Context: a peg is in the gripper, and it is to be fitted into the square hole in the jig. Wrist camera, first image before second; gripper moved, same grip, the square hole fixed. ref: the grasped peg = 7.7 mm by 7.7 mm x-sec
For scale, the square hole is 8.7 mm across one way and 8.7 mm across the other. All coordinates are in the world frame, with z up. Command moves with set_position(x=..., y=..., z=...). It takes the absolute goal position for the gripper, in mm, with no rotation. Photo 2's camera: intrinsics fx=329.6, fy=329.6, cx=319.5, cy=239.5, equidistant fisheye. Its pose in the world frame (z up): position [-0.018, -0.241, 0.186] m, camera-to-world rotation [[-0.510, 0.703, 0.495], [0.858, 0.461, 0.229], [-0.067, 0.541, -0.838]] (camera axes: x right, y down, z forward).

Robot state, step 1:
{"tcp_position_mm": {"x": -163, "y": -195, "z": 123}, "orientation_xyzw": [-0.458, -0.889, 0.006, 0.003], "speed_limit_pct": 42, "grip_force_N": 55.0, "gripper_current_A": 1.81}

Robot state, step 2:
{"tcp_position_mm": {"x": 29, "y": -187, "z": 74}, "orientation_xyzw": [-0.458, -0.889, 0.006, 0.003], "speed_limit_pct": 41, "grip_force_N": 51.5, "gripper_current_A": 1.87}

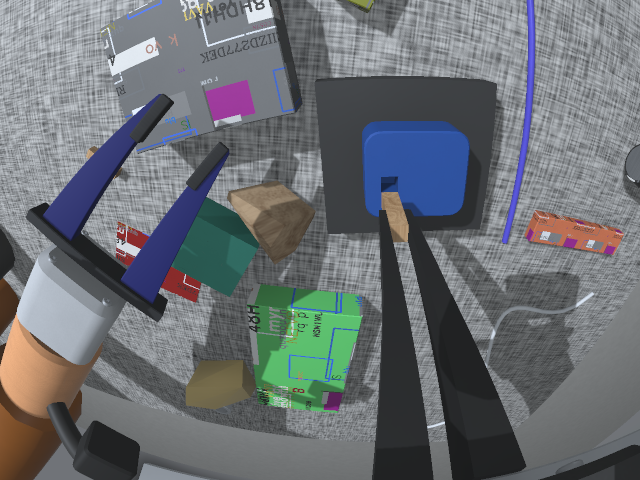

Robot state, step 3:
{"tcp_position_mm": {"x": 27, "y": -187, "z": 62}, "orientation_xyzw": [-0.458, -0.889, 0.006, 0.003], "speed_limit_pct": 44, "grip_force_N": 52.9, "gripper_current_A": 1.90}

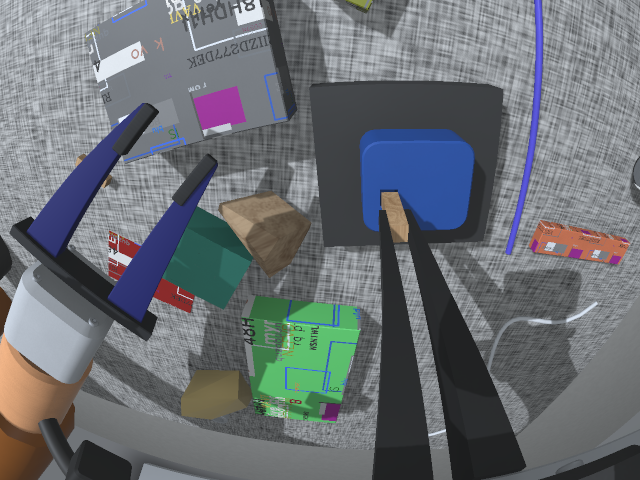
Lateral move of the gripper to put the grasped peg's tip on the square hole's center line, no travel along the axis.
set_position(x=27, y=-187, z=62)
